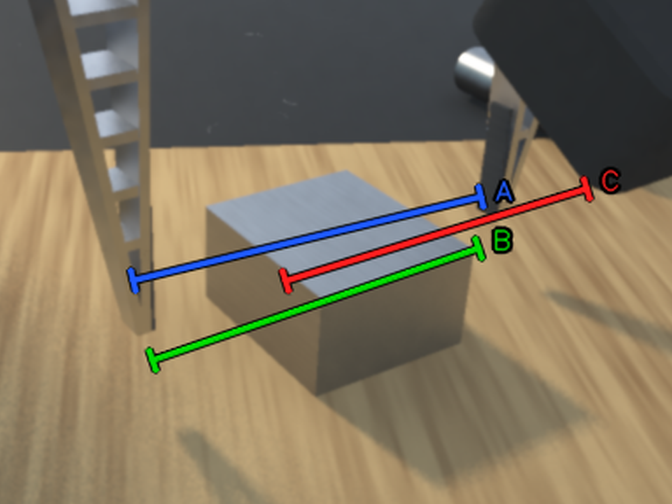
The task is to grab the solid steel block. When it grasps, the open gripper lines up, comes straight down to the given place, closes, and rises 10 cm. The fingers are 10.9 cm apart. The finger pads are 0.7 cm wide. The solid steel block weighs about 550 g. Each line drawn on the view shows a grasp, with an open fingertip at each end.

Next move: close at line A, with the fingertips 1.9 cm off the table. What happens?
It's held firmly, and lifts cleanly.
